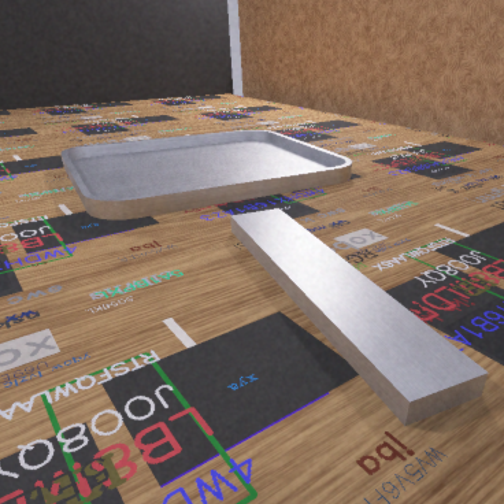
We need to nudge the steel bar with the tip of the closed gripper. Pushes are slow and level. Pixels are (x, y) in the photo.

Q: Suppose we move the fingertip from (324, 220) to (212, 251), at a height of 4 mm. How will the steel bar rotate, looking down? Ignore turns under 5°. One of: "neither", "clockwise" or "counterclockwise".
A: counterclockwise
